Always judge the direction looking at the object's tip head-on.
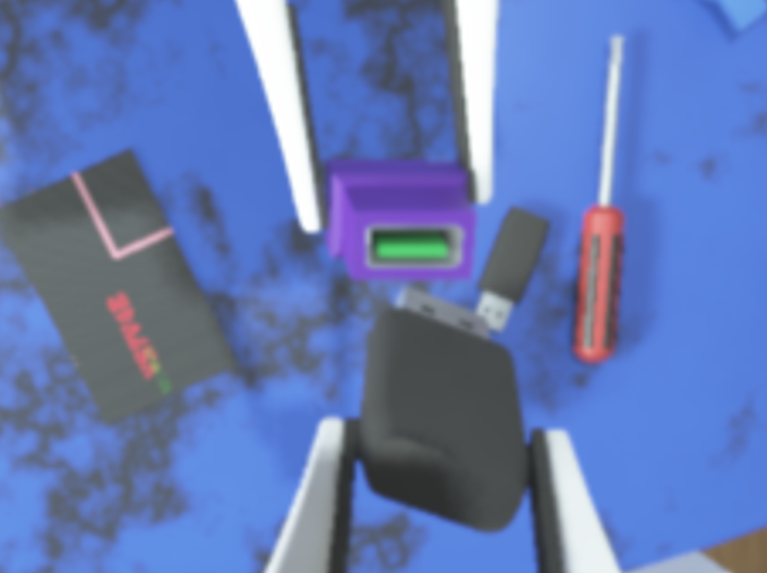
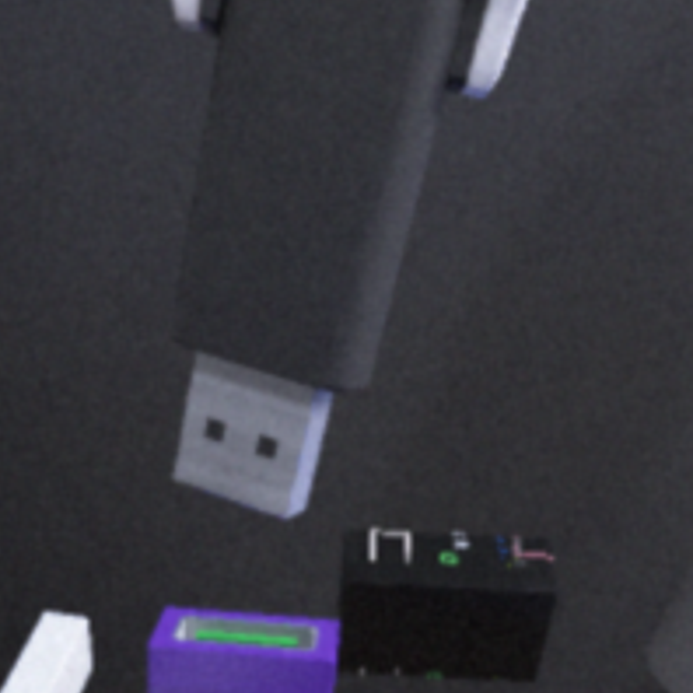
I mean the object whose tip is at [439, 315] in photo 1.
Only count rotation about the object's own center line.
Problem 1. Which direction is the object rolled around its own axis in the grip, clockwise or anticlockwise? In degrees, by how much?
18.9° anticlockwise

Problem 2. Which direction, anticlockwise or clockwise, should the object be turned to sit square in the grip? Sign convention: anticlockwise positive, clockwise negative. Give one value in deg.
-18.9
